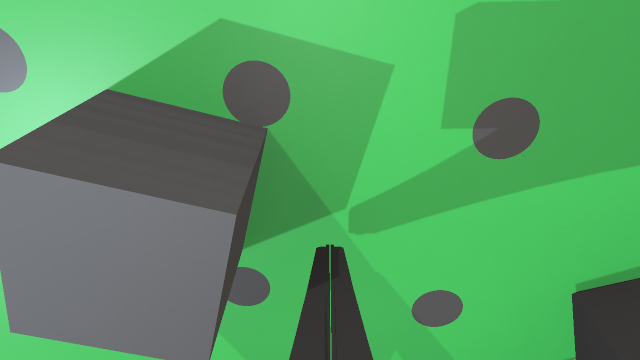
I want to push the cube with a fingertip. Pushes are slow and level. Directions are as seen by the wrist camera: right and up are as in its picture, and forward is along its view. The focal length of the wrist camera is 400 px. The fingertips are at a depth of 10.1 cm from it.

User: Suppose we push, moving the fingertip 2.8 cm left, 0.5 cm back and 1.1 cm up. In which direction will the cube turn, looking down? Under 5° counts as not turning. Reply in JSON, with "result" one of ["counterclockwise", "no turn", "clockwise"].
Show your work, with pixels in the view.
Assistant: The push goes from [329, 257] to [215, 215].
In the view, it goes mostly left.
The center of mass is at [153, 218]. Projected to the push's height, it's at [167, 197].
The push's line passes through the center of mass.
Pushing left, through the center of mass, slides it with almost no turn.
Answer: {"result": "no turn"}

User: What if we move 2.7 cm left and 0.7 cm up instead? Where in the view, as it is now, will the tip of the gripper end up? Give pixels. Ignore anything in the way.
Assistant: [224, 227]

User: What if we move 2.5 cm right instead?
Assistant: [429, 257]
